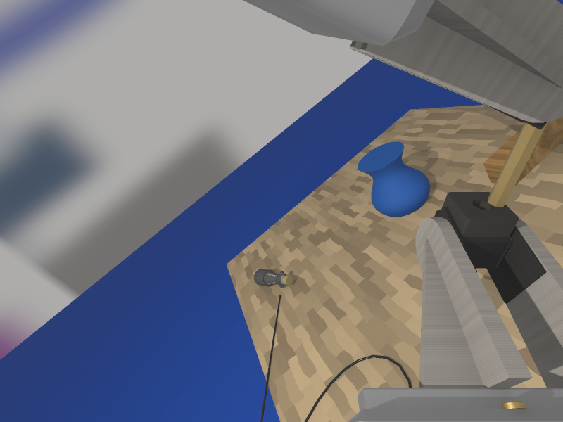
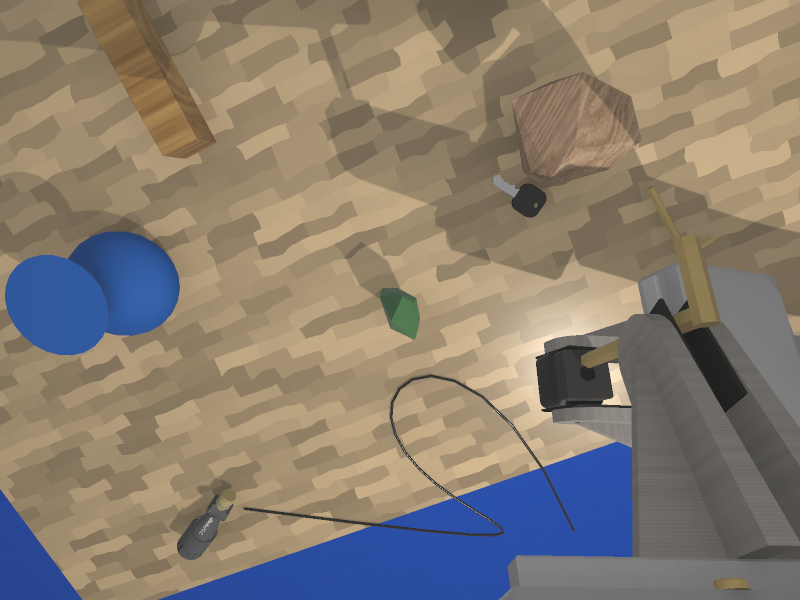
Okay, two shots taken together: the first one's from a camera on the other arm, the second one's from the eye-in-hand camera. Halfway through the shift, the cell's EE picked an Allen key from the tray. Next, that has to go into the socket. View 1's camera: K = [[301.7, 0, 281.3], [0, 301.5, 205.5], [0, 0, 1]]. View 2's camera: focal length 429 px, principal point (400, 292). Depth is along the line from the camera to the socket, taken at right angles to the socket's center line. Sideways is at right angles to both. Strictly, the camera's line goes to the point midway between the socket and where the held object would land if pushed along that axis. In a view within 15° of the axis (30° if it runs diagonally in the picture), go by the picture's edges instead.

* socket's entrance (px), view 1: (481, 204)
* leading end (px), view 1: (495, 203)
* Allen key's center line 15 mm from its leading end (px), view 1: (513, 166)
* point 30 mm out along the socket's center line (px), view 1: (519, 124)
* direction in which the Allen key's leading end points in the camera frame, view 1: [0.00, 0.81, 0.58]
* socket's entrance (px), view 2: (587, 373)
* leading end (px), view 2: (587, 360)
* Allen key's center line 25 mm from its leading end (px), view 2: (626, 344)
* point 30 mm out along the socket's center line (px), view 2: (636, 356)
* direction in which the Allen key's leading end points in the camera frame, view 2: [-0.09, 0.35, 0.93]
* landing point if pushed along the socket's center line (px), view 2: (586, 361)
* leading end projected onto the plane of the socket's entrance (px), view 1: (494, 205)
